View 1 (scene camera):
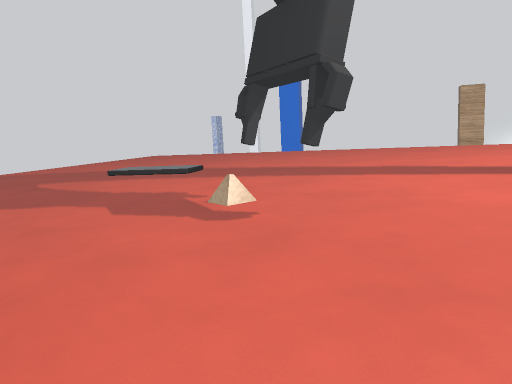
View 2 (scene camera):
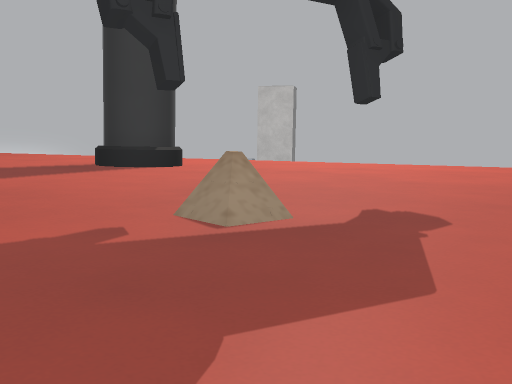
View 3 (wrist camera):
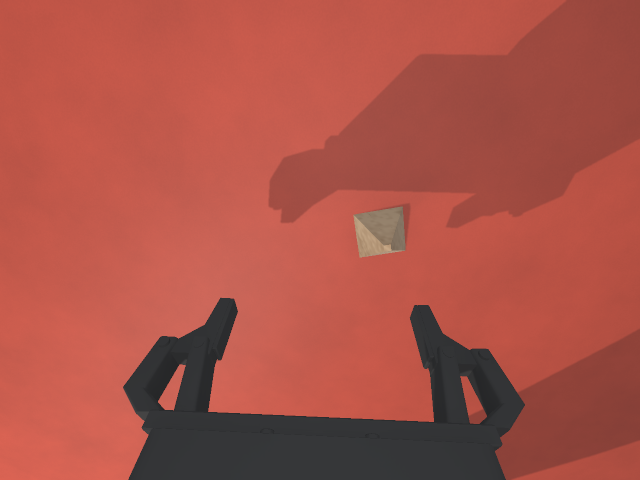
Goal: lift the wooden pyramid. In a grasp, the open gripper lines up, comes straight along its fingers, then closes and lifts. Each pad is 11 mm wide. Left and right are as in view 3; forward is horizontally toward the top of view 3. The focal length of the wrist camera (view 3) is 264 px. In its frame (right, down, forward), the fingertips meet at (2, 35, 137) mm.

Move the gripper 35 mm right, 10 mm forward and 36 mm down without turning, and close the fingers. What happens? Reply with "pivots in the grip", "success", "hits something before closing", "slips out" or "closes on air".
slips out
